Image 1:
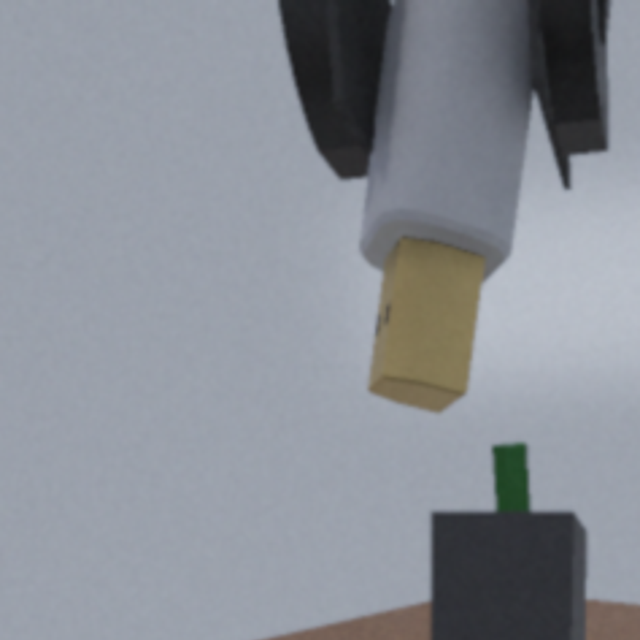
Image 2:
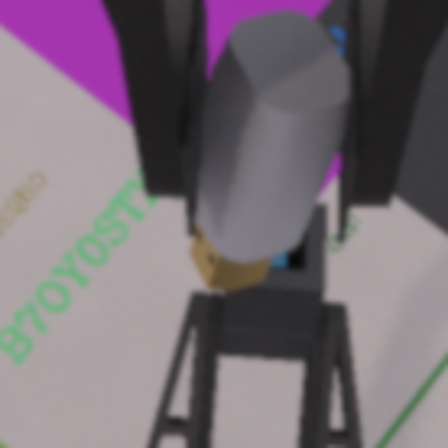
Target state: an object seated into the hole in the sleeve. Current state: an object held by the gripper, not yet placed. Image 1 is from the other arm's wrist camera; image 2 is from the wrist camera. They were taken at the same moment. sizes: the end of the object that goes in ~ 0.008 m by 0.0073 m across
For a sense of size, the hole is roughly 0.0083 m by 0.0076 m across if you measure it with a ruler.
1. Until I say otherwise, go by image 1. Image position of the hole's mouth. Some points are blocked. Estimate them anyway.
(513, 521)
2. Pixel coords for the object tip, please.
(414, 396)
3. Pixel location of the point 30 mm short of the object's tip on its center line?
(460, 47)
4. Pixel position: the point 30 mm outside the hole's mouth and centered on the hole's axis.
(517, 193)
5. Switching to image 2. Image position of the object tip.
(223, 264)
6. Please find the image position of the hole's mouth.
(279, 242)
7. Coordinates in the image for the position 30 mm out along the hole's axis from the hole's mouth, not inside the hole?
(305, 109)
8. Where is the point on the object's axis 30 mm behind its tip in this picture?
(275, 110)
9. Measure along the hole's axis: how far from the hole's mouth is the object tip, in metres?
0.0096 m
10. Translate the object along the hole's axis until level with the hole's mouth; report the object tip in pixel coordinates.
(219, 299)
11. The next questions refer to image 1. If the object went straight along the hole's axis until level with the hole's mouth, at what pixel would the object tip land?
(413, 507)
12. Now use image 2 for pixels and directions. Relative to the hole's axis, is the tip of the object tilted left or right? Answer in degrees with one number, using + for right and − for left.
-6
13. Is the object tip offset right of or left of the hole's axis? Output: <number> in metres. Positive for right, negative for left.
-0.0067
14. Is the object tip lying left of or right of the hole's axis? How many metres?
Left, 0.0067 m
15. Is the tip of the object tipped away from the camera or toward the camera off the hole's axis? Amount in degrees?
Toward, 4°
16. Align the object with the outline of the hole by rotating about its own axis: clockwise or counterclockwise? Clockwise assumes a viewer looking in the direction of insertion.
Clockwise
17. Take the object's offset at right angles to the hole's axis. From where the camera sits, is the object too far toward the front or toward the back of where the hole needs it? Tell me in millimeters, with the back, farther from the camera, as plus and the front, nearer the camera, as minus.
-10.1 mm
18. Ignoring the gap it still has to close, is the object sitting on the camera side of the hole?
Yes
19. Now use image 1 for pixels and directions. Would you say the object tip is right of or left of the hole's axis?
Left
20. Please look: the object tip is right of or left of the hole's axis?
Left
